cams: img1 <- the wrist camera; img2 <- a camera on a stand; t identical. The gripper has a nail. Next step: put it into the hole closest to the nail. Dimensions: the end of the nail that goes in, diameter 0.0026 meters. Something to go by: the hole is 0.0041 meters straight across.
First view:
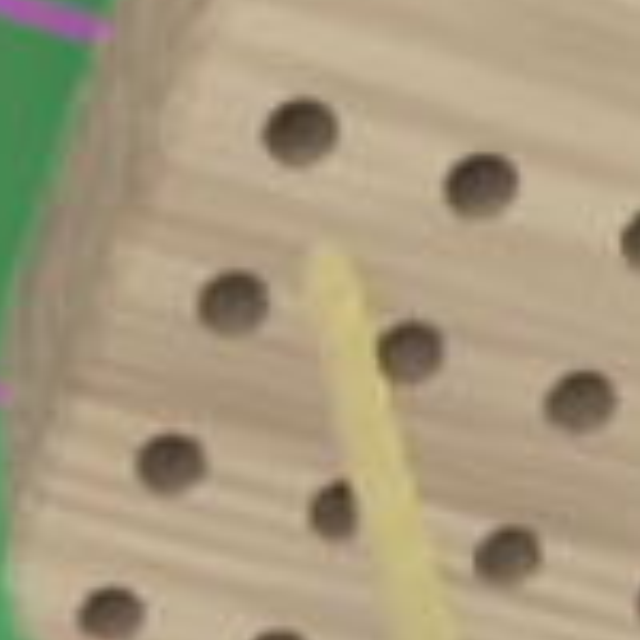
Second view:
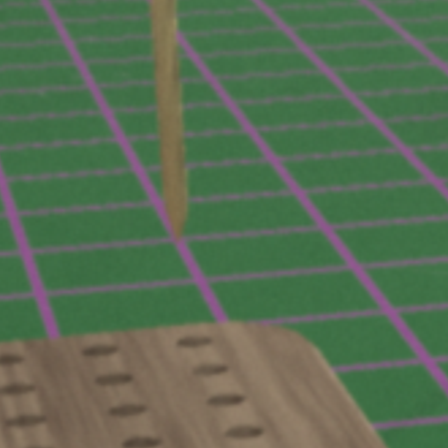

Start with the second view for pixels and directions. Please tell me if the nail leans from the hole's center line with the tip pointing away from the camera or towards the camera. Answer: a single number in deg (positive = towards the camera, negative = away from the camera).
0

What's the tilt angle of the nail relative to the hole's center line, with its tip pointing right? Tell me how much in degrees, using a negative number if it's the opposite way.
0
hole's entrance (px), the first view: [300, 135]
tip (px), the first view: [318, 242]
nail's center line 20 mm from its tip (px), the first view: [365, 424]
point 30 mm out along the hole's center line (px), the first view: [368, 390]
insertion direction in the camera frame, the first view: [-0.03, -0.57, 0.82]
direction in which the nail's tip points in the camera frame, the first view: [-0.03, -0.57, 0.82]
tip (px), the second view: [178, 242]
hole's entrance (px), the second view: [192, 341]
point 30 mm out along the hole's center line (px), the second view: [176, 81]
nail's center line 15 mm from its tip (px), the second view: [169, 111]
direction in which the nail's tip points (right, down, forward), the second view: [0.01, 0.93, 0.38]
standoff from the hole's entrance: 11.7 mm
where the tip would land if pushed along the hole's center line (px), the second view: [184, 341]
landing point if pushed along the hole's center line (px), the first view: [294, 150]

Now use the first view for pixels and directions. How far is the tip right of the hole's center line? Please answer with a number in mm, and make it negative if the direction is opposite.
-0.5
